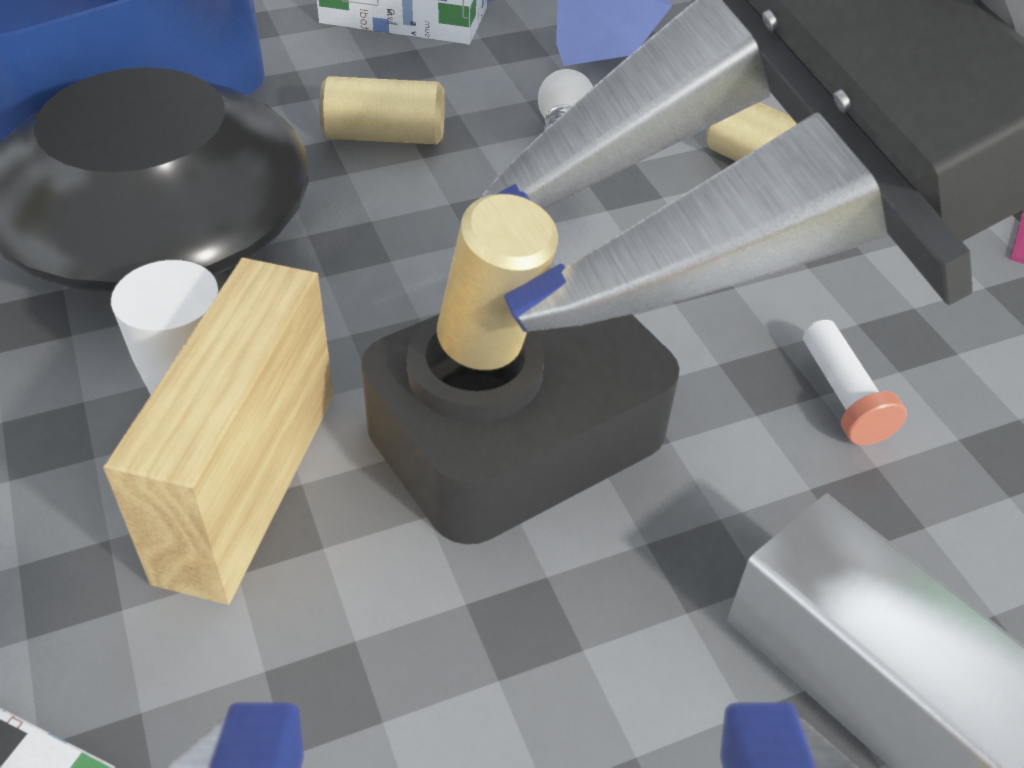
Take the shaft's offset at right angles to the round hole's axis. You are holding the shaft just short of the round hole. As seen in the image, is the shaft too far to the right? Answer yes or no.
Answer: Yes
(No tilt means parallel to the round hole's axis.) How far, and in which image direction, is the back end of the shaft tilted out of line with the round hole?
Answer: 9° to the right
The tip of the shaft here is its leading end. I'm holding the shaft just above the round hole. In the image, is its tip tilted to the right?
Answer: No
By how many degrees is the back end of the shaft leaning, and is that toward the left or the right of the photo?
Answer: 9°, toward the right.
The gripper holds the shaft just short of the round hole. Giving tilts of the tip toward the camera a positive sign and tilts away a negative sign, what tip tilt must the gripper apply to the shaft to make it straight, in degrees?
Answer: +9°
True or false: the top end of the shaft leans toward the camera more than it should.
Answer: True
